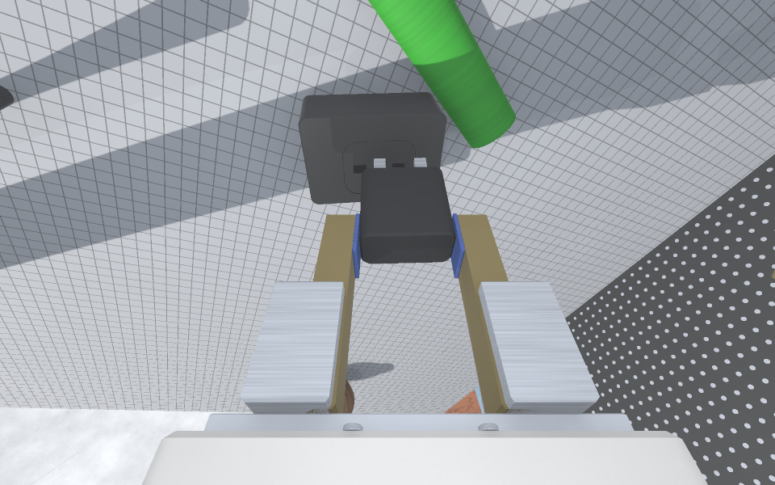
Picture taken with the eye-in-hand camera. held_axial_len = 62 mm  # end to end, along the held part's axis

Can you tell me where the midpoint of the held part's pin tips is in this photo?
(399, 160)
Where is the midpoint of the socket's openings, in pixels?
(379, 168)
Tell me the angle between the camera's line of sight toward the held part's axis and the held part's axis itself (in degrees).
37°
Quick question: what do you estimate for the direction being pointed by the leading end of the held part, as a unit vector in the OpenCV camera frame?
[-0.03, -0.78, 0.63]
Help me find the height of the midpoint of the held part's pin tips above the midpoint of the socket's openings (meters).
0.0038 m
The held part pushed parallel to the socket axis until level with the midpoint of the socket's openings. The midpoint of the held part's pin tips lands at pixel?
(398, 157)
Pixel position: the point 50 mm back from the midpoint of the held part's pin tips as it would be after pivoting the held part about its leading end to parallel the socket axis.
(416, 217)
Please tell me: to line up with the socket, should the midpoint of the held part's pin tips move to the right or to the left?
left
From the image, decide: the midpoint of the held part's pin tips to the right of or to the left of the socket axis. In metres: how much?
right, 0.0119 m
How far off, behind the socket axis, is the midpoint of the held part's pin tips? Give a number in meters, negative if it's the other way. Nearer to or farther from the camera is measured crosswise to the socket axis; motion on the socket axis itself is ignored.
-0.0038
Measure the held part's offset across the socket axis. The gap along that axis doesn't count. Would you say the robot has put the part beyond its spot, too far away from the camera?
No
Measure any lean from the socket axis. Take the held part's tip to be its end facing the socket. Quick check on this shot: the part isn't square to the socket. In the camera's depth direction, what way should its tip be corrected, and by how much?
Away from the camera, 6°
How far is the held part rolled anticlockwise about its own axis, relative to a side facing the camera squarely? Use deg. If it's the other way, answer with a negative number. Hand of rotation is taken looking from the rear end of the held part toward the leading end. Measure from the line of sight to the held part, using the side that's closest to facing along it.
-6
